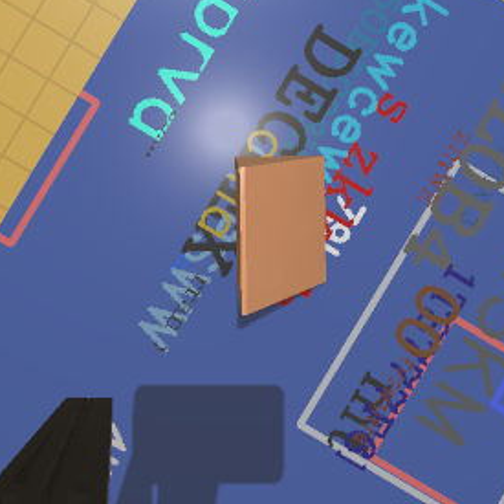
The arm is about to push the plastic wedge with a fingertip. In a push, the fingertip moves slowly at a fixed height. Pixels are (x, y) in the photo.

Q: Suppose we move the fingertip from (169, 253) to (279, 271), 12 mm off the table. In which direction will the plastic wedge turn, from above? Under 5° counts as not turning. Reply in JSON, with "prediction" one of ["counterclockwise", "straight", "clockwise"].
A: {"prediction": "counterclockwise"}
